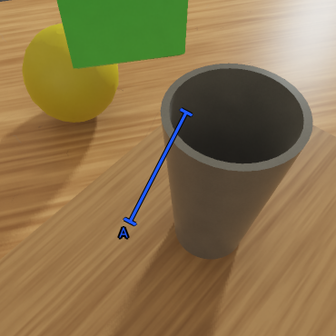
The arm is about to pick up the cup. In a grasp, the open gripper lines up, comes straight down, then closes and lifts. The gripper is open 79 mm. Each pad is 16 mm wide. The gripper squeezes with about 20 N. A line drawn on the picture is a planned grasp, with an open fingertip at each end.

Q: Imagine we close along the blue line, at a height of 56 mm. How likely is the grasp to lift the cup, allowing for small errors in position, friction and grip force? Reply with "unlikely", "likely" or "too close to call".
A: unlikely
